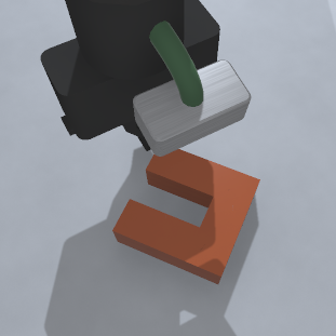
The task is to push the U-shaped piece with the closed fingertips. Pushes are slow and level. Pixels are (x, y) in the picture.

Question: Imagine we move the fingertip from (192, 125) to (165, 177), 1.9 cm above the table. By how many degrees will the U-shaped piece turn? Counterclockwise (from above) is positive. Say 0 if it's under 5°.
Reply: 23
